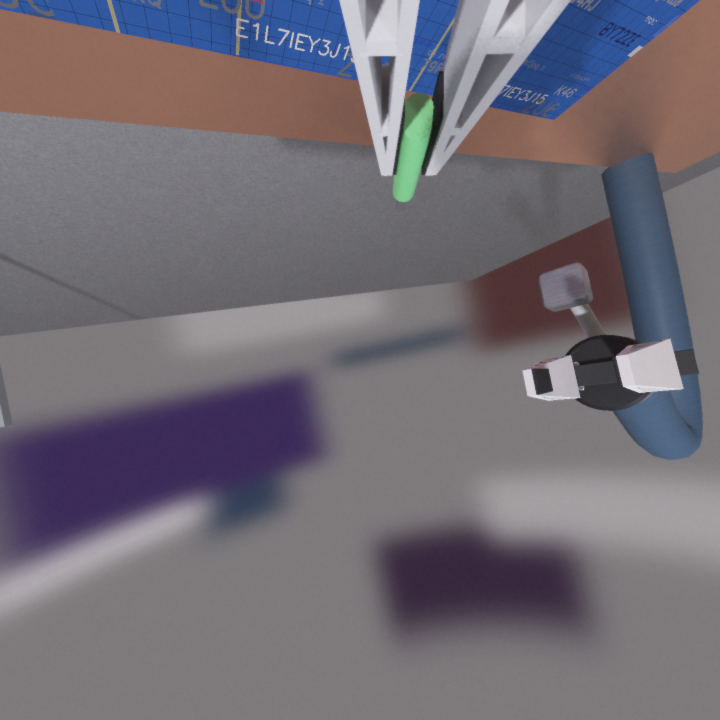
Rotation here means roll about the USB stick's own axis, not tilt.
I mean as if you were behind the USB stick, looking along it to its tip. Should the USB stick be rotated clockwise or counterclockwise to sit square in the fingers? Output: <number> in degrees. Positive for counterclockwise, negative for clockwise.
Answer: 4
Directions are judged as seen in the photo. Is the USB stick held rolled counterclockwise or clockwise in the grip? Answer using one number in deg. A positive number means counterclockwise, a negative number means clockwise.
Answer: -4
